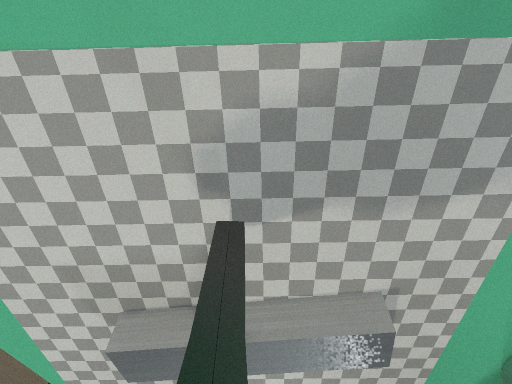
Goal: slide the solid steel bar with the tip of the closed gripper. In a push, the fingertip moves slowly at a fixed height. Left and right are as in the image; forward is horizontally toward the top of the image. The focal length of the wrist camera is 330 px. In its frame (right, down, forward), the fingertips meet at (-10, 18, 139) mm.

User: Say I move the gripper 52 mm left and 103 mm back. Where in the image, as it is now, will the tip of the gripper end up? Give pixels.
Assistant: (152, 359)

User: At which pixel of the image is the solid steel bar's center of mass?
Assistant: (250, 338)

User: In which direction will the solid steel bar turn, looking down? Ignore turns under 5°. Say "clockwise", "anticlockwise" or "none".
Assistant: anticlockwise

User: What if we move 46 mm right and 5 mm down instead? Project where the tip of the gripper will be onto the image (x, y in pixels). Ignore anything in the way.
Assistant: (338, 225)
